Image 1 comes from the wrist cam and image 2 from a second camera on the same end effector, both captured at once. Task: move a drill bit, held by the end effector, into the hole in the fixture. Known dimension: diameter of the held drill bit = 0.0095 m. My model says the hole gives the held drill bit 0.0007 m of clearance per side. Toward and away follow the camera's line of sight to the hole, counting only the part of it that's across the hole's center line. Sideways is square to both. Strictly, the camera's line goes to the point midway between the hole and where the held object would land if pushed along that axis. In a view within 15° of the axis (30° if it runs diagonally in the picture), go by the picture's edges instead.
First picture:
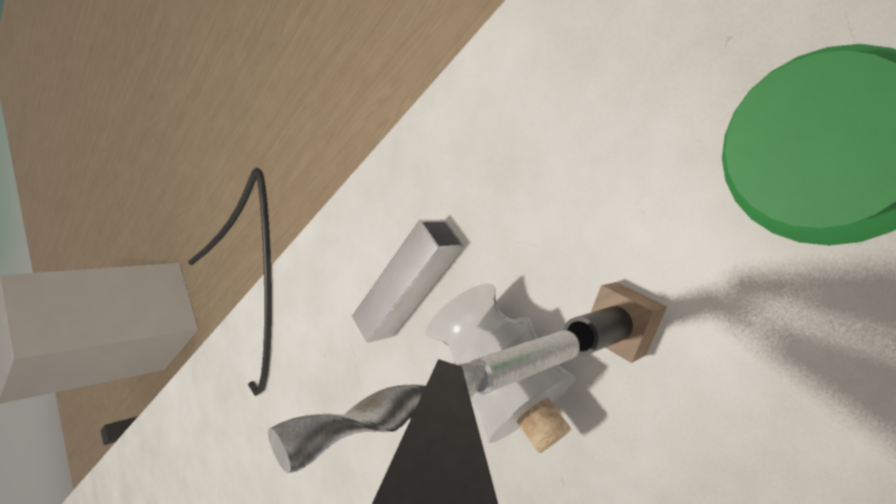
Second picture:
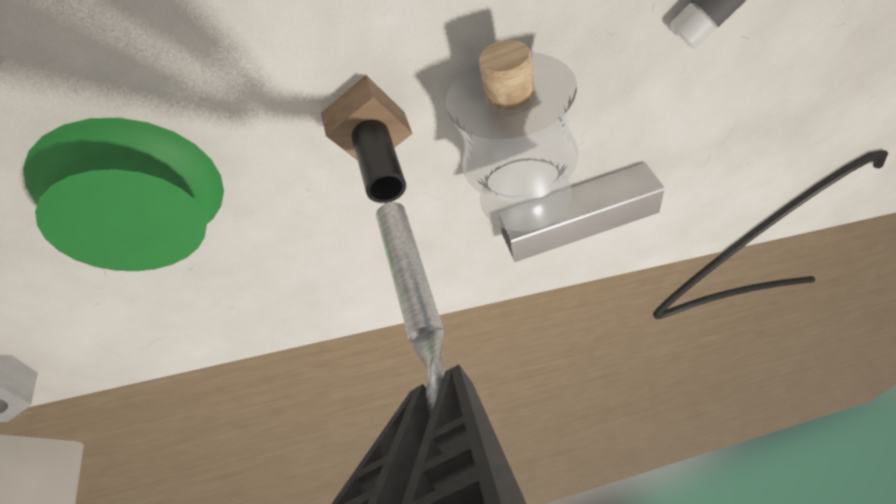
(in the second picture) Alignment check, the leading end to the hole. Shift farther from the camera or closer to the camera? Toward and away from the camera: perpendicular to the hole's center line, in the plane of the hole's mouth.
Farther
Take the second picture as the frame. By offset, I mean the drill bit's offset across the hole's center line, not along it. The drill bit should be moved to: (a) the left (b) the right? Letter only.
b
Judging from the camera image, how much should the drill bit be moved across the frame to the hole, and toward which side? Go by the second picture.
0.9 mm toward the right
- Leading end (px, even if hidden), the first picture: [567, 344]
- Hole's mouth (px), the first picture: [580, 336]
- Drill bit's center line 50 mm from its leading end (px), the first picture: [469, 380]
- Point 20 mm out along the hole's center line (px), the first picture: [549, 347]
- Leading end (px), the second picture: [390, 210]
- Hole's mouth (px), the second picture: [386, 188]
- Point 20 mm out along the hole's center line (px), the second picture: [399, 233]
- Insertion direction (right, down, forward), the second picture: [-0.28, -0.75, 0.60]
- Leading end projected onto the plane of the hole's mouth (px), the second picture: [382, 186]
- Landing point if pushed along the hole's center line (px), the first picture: [584, 338]
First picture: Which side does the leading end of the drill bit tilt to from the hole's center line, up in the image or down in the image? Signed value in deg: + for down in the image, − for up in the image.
0.0
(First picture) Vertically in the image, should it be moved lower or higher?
Higher
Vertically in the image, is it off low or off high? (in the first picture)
Low
